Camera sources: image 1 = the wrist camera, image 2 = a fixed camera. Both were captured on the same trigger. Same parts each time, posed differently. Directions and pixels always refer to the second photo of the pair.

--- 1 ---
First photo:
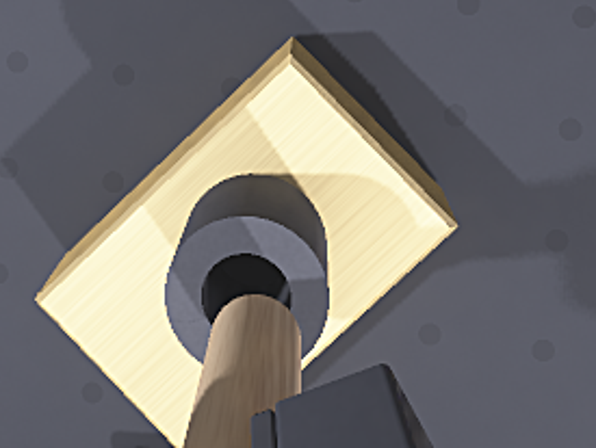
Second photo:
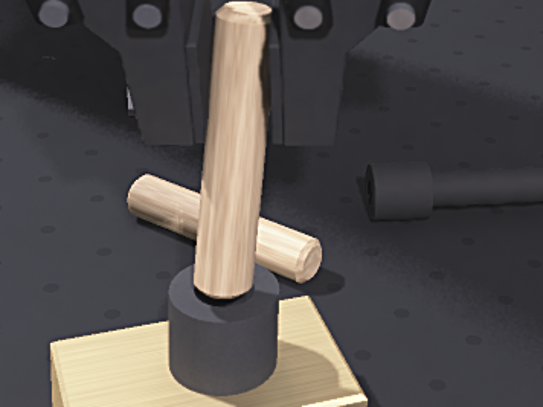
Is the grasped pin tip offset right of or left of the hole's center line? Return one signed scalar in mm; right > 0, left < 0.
-0.3

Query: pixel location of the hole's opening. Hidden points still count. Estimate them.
(224, 289)

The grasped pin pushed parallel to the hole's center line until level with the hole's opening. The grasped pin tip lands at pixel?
(222, 300)

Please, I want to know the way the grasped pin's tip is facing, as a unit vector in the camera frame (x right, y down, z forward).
[-0.11, 0.97, 0.23]

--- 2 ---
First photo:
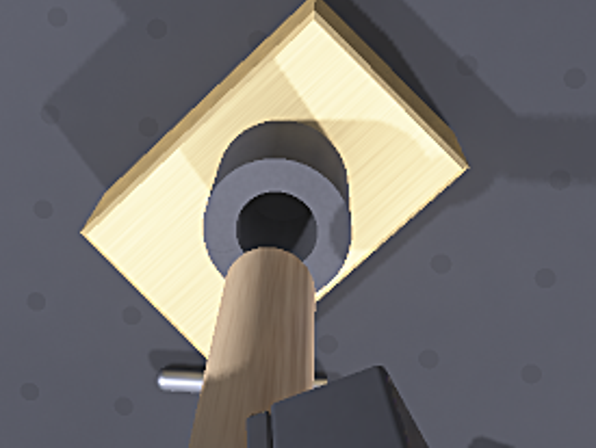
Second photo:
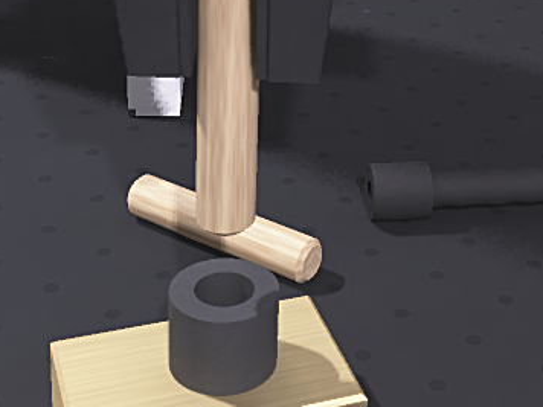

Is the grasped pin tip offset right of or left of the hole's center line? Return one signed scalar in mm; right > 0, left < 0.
0.0

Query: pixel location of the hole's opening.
(224, 289)

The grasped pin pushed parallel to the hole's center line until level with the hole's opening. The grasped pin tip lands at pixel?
(224, 289)

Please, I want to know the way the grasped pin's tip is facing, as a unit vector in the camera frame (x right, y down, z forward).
[-0.06, 0.95, 0.32]

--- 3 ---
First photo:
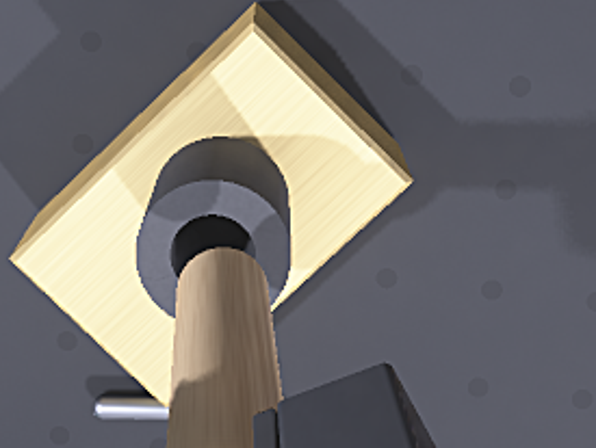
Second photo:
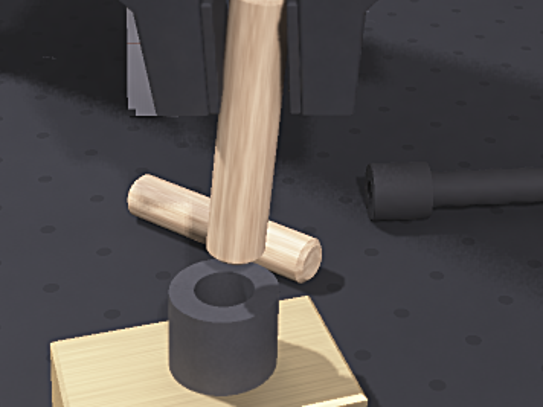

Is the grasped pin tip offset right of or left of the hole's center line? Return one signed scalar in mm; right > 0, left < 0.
1.9

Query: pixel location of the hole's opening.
(224, 289)

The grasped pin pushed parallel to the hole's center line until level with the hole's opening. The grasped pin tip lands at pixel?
(234, 289)

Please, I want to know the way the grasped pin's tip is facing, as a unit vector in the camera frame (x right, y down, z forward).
[-0.13, 0.93, 0.35]

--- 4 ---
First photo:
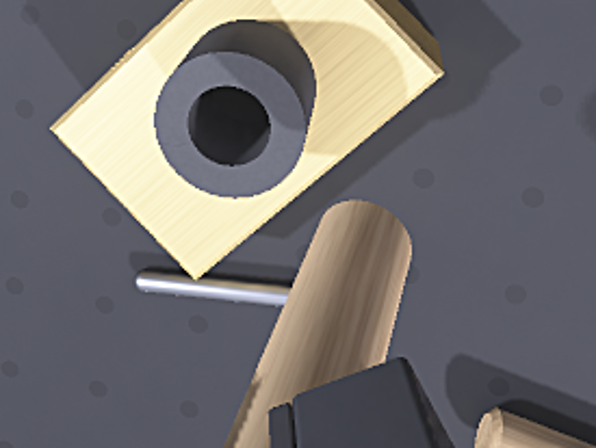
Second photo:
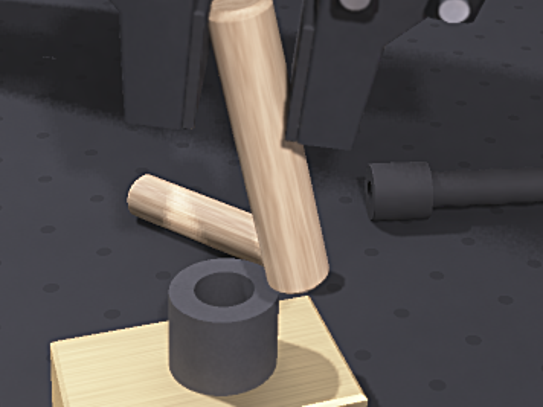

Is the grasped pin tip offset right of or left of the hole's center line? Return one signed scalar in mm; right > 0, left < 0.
14.2

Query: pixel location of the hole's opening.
(224, 289)

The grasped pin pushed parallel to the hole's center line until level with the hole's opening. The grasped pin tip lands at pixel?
(297, 337)

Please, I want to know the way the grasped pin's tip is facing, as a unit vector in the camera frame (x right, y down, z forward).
[0.16, 0.92, 0.36]
